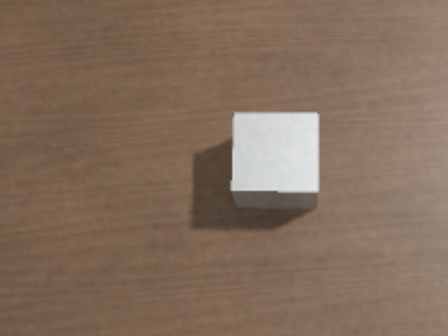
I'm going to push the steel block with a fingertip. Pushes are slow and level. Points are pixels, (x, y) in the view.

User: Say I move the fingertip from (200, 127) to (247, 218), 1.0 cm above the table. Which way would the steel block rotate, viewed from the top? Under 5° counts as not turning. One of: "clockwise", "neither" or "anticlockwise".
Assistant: anticlockwise
